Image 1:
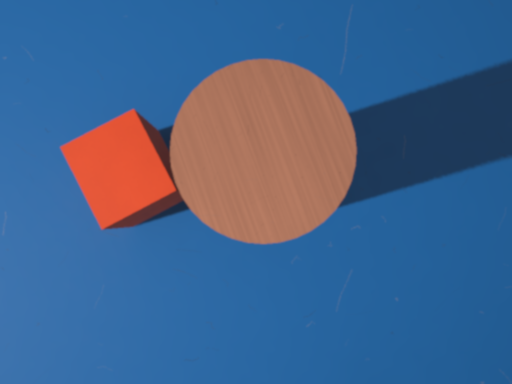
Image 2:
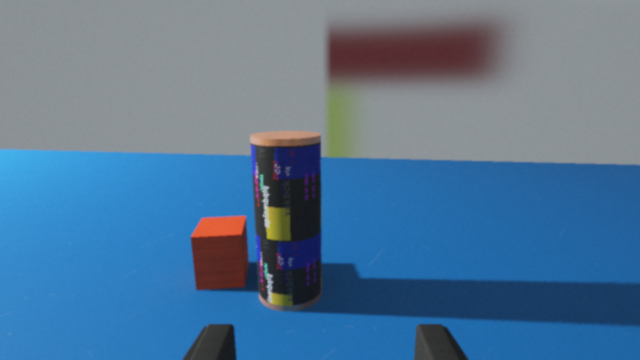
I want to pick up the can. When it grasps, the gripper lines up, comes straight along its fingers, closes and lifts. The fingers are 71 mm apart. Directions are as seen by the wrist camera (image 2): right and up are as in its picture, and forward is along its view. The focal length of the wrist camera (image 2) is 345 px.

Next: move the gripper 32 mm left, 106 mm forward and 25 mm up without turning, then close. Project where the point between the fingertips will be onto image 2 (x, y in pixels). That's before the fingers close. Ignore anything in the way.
(276, 237)

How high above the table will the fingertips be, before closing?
66 mm

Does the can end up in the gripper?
No.

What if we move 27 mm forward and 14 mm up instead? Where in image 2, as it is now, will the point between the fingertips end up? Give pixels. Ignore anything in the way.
(324, 287)

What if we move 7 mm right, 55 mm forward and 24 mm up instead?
(336, 254)
